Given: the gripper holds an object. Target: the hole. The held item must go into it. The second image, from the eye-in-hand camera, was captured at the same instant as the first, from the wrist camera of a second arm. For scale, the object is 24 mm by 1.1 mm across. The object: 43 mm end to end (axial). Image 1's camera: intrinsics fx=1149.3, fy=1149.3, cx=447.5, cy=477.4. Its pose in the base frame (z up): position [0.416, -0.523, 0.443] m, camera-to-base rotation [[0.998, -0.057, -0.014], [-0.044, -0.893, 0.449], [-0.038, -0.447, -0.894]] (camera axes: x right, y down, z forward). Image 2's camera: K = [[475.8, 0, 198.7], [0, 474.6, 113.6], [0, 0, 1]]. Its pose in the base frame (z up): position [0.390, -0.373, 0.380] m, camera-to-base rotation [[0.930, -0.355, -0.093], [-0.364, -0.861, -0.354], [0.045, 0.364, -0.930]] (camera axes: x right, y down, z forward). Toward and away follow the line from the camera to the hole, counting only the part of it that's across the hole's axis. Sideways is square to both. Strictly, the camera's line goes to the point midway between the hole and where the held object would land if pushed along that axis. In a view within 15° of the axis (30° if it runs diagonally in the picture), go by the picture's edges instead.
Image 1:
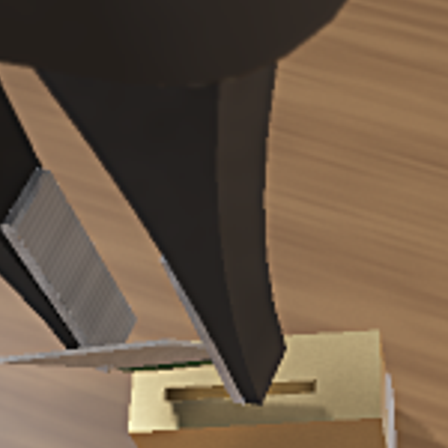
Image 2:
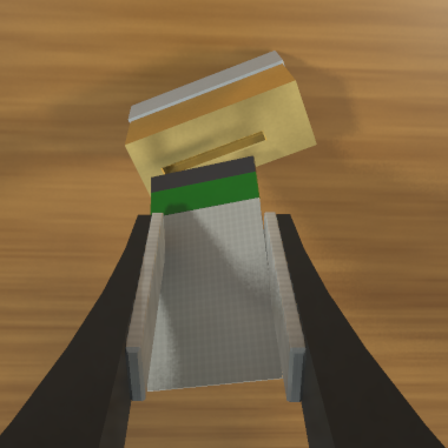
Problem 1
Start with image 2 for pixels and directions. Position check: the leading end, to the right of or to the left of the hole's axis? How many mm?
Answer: 3.2 mm left

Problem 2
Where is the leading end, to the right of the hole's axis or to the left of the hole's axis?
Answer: Left

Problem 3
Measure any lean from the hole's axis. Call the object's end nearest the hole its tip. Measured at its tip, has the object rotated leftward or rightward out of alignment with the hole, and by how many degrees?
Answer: Rightward, 4°

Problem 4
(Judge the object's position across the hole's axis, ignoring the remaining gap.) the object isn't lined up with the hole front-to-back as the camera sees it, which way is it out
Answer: forward, toward the camera

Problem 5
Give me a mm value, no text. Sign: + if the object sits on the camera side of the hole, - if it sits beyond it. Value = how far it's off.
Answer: 0.6

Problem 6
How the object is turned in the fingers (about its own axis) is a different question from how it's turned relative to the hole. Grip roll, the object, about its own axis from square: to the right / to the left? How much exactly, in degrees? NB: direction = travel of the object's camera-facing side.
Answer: 17 degrees left

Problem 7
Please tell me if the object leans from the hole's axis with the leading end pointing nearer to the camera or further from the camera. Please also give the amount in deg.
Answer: 31 degrees nearer

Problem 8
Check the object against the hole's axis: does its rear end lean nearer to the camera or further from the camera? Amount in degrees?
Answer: 31 degrees further
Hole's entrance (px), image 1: [240, 389]
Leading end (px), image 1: [214, 361]
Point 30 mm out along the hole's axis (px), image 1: [198, 282]
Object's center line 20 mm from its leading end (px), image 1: [159, 357]
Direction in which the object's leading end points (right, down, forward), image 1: [0.20, -0.07, 0.98]
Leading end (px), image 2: [201, 167]
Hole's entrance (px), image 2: [213, 154]
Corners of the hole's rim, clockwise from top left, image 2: [162, 168], [262, 131], [265, 140], [166, 177]
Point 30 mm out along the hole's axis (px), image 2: [226, 229]
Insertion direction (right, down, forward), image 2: [-0.05, -0.36, 0.93]
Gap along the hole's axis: 6.9 mm
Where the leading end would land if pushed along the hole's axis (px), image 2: [200, 154]
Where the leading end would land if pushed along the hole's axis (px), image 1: [223, 383]

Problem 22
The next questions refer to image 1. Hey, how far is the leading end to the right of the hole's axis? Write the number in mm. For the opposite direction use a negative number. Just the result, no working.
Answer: -2.3
